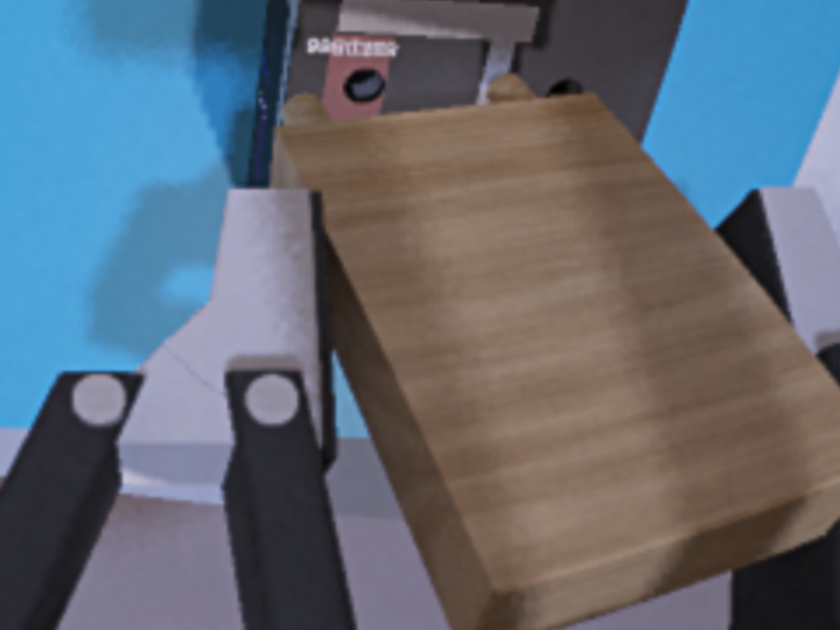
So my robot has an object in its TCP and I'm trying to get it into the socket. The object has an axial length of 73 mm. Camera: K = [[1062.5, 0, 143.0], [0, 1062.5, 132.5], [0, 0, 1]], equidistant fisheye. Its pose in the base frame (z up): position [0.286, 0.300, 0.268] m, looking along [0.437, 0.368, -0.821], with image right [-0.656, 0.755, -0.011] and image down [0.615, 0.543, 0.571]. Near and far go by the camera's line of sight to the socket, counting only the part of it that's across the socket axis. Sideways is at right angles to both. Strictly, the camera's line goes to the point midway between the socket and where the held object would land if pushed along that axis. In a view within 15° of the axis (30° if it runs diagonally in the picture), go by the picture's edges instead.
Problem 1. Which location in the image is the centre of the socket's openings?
(467, 91)

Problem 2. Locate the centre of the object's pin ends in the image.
(405, 98)

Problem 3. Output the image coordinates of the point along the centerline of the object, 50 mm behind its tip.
(586, 374)

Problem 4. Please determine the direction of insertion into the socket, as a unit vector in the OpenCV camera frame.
[0.01, -0.57, 0.82]

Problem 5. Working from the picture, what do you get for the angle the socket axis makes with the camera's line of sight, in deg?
36.2°

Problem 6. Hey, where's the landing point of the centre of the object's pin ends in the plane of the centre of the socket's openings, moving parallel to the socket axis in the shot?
(400, 83)

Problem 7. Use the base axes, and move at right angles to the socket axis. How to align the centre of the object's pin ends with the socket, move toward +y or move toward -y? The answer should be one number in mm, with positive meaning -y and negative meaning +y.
-8.0

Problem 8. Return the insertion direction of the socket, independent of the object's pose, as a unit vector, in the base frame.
[0.00, 0.00, -1.00]

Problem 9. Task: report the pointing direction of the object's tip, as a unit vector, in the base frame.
[0.12, -0.14, -0.98]

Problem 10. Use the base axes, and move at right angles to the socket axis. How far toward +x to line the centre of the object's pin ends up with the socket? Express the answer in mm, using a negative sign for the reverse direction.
-5.5

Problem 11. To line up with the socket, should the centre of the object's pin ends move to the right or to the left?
right

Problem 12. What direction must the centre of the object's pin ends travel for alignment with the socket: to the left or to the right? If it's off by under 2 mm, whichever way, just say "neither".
right

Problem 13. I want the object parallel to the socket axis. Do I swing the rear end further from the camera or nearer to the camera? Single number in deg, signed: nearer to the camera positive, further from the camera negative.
5.1

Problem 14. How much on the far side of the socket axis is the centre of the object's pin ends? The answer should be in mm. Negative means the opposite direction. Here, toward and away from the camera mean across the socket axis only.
-5.4

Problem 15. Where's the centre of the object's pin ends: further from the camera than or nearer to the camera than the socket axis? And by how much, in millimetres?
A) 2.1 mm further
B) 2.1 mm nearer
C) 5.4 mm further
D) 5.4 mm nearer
D

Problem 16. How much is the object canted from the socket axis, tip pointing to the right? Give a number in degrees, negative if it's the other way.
-9.7

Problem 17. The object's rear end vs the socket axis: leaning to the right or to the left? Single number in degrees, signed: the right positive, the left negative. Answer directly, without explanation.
9.7

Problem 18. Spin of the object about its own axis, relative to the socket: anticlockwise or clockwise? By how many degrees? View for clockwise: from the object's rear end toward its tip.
anticlockwise, 2.4°

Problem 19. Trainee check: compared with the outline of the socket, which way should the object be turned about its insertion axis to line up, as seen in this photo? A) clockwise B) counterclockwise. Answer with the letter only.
A
